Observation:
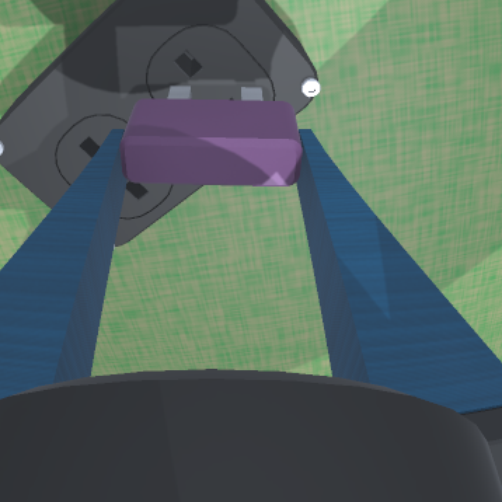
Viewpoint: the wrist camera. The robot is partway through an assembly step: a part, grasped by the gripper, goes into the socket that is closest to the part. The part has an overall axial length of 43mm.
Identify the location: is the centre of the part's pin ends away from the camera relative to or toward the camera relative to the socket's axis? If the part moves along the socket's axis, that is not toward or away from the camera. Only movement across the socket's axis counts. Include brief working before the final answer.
Leading end at [216, 91], socket at [211, 88]
Gap along the axis ≈ 6.9 mm
Pushed straight in, it lands at [215, 83]
Its miss has a component of 4.3 px toward the camera
Scale that way ≈ 2.86 px/mm
Offset = 4.3 / 2.86 = 1.5 mm
So: toward
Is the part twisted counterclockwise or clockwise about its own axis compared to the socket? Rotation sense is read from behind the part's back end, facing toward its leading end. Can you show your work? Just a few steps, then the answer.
Across its leading end, its midline runs from [171, 91] to [261, 92]
Matched to the socket, that would run from [185, 59] to [245, 122]
So it's rolled about 49° counterclockwise
So: counterclockwise
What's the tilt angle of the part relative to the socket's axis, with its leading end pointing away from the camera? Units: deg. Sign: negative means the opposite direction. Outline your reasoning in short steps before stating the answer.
Leading end at [216, 91]
30 mm back along its center line: [212, 139]
If it were straight, that would be at [218, 134]
The difference has a component of 5.6 px away from the camera
At about 3.4 px/mm, that's 5.6 / 3.4 = 1.6 mm
Its back end leans asin(1.6 / 30) = 3° that way, so its leading end points toward the camera
So: -3
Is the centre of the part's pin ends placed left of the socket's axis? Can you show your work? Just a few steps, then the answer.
Leading end at [216, 91], socket at [211, 88]
Gap along the axis ≈ 6.9 mm
Pushed straight in, it lands at [215, 83]
Its miss has a component of 4.8 px right
Scale that way ≈ 3.07 px/mm
Offset = 4.8 / 3.07 = 1.6 mm
So: no
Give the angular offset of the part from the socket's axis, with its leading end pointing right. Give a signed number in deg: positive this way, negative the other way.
+3
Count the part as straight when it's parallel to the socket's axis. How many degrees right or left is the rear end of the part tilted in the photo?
3° left.
